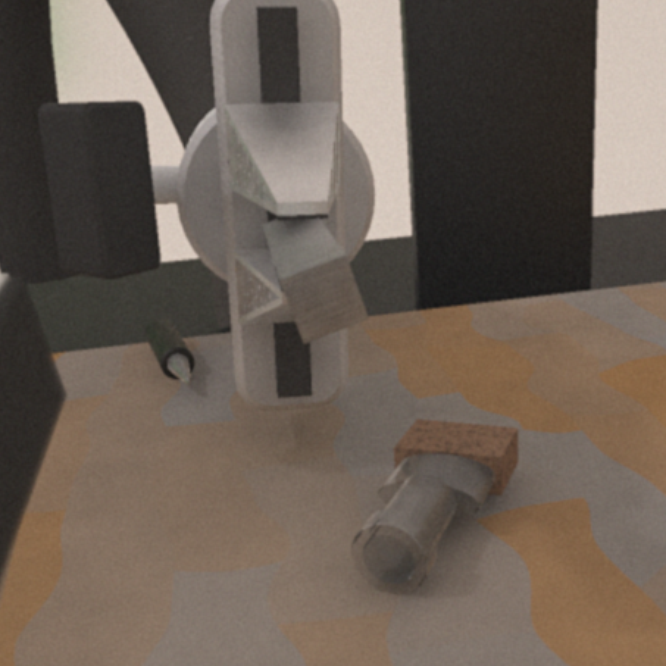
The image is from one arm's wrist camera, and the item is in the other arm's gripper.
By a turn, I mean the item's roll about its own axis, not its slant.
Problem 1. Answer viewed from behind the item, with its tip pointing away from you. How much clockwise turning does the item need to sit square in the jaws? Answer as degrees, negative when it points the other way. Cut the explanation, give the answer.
-18
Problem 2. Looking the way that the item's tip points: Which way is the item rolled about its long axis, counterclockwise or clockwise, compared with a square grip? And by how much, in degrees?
Clockwise, 18 degrees
